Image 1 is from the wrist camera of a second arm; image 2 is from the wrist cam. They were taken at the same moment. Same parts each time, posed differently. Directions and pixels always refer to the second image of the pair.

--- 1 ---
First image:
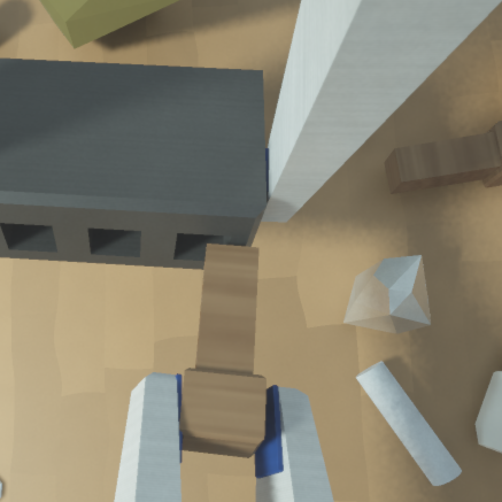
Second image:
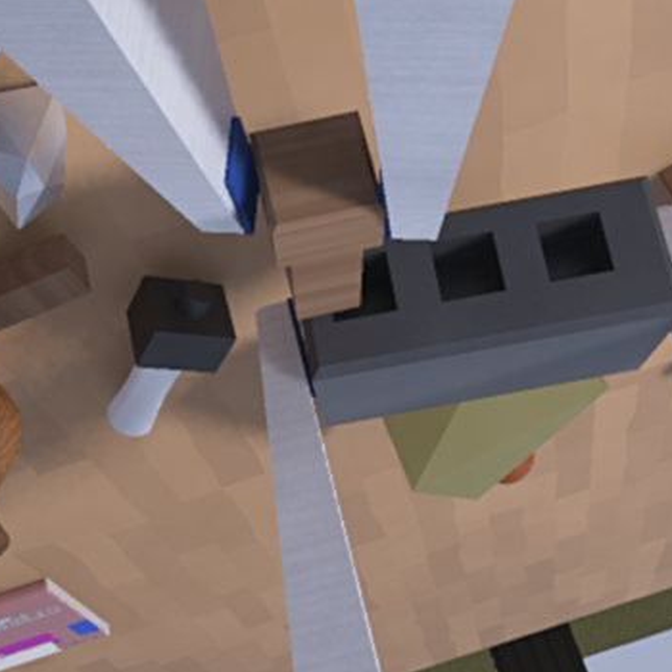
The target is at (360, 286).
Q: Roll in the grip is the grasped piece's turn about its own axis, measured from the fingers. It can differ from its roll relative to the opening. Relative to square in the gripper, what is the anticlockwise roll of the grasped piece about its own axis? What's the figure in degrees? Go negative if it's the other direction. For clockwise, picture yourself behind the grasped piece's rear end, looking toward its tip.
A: 17.8

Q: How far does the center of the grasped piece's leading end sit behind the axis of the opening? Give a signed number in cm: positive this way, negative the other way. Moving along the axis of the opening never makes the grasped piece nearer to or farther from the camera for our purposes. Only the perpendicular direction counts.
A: 0.1

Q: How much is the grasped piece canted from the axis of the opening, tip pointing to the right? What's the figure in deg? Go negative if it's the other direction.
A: -3.3

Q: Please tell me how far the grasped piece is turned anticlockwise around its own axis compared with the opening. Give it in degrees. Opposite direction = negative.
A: 3.4
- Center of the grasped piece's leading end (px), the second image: (321, 283)
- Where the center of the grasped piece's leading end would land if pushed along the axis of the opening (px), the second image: (321, 286)
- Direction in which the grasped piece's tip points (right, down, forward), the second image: [-0.01, 0.28, 0.96]
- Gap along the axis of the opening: 0.2 cm

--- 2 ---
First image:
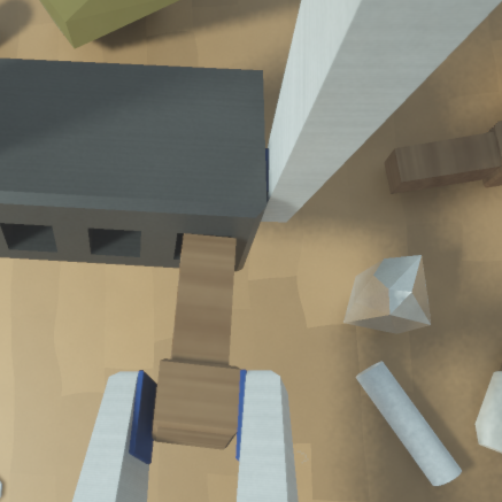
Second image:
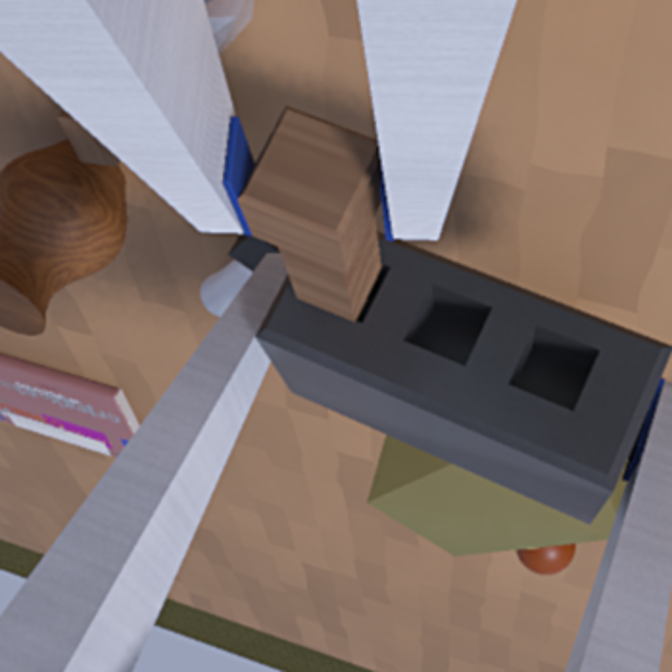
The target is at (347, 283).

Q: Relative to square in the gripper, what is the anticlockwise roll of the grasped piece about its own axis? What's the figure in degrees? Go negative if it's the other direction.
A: -20.7

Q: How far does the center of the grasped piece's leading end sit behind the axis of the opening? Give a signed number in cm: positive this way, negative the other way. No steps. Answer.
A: 0.1

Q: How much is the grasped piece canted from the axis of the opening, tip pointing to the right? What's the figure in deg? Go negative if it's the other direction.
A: -2.2

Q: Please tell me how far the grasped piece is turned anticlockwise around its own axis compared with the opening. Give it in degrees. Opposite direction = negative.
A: 1.0
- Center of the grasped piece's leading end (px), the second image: (339, 282)
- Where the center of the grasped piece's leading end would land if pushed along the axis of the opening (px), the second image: (339, 283)
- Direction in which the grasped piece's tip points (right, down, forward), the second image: [0.08, 0.27, 0.96]
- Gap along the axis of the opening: 0.0 cm
